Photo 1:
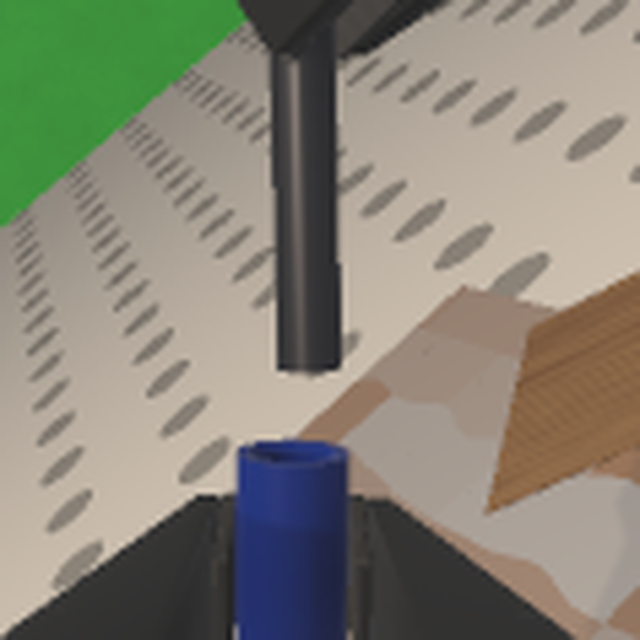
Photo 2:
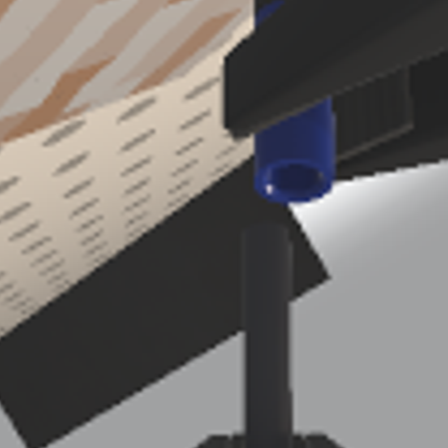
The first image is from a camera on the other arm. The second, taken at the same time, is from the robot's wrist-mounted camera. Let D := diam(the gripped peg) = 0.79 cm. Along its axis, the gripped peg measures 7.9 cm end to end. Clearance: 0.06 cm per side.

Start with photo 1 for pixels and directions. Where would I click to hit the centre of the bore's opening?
(292, 452)
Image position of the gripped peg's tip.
(309, 368)
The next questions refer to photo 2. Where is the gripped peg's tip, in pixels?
(266, 234)
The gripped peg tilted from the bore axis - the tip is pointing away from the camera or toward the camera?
toward
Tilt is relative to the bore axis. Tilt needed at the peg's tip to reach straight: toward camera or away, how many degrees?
Away, 2°
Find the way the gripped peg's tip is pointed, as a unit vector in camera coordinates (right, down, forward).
[0.00, -0.94, 0.34]
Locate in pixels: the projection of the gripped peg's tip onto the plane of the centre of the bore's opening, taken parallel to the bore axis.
(266, 186)
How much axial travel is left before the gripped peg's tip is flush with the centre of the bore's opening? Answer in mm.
9.6 mm
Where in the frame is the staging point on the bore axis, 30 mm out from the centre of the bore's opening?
(296, 338)
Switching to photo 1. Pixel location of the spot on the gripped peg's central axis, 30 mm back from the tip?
(304, 120)
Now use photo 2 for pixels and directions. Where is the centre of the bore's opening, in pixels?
(293, 182)
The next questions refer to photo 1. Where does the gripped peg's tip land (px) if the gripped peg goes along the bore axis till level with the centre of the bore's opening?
(309, 444)
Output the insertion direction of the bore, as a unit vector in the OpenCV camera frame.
[0.00, 0.97, 0.24]
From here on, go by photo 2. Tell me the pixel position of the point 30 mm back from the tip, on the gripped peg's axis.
(267, 397)
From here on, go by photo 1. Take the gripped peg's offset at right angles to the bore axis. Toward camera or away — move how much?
4.5 mm toward the camera.
